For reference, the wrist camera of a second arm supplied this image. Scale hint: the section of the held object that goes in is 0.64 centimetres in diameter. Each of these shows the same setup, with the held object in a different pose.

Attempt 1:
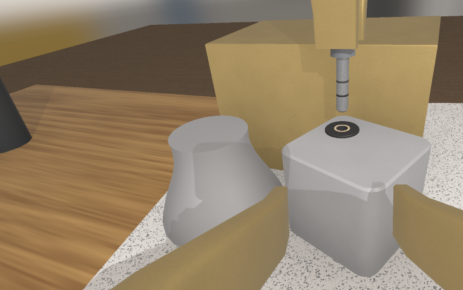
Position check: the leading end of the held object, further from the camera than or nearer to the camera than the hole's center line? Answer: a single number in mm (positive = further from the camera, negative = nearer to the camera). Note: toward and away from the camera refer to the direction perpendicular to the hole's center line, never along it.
0
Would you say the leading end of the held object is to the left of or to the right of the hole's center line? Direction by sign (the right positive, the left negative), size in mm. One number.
0
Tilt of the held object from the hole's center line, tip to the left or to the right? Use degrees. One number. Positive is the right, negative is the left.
0
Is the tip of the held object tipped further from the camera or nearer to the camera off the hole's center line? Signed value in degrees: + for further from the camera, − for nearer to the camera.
0

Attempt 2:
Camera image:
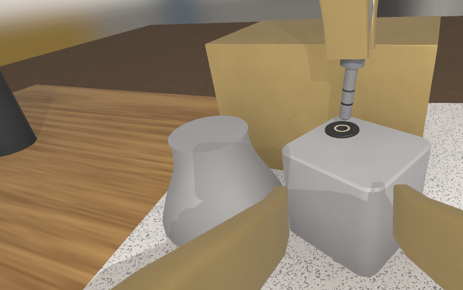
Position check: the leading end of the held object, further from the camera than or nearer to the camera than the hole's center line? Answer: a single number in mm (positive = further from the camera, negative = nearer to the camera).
0
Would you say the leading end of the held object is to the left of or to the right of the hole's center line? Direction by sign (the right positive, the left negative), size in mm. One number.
1
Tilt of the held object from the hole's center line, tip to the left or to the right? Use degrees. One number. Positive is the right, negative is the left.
-6
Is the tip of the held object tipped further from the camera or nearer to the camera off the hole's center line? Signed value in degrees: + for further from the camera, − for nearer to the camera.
2

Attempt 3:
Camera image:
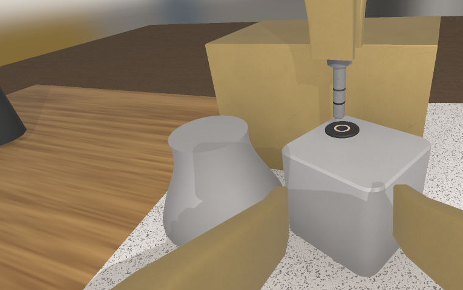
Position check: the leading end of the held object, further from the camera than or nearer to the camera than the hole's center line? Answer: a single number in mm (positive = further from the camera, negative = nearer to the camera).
-4
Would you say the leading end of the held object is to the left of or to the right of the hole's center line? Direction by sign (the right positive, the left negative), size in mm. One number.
-2
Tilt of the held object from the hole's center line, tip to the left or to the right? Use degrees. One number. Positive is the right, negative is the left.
-1
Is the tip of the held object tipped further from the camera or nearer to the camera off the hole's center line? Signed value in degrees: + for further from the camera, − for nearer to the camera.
5
